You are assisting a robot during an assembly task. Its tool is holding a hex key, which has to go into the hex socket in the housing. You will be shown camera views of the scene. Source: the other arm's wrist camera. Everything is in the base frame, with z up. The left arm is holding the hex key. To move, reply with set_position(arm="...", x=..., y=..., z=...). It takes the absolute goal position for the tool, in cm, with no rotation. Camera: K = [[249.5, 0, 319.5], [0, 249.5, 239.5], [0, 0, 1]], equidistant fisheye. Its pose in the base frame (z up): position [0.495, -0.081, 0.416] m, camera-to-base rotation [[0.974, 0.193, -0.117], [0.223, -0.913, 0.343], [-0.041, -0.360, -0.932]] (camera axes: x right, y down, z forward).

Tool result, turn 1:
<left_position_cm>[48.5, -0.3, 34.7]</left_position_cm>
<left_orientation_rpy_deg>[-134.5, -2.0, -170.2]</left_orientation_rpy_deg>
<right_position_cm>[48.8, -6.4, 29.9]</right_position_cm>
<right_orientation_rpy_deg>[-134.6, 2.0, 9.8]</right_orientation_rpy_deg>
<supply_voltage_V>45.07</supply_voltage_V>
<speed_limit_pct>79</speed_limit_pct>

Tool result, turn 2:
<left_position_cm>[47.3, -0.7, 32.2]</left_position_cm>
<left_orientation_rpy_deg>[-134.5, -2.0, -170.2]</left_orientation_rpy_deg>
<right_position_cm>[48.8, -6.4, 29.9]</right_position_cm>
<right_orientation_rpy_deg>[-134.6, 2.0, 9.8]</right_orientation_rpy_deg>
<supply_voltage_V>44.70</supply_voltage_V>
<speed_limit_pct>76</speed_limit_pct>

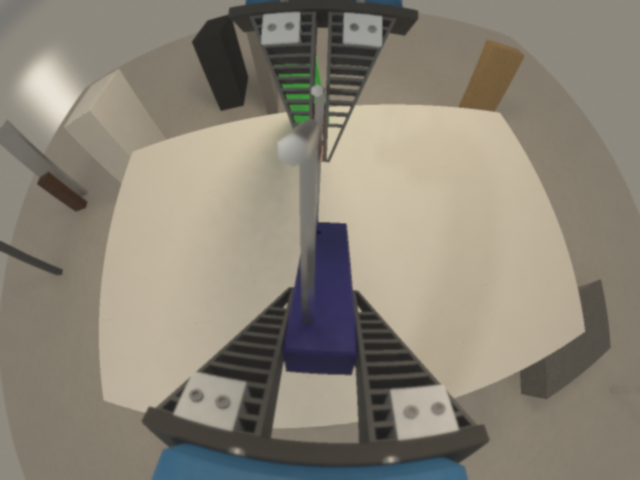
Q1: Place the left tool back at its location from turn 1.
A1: set_position(arm="left", x=48.5, y=-0.3, z=34.7)

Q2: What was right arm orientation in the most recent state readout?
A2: [-134.6, 2.0, 9.8]

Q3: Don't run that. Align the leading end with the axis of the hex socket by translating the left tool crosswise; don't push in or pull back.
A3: set_position(arm="left", x=47.5, y=-0.7, z=32.2)
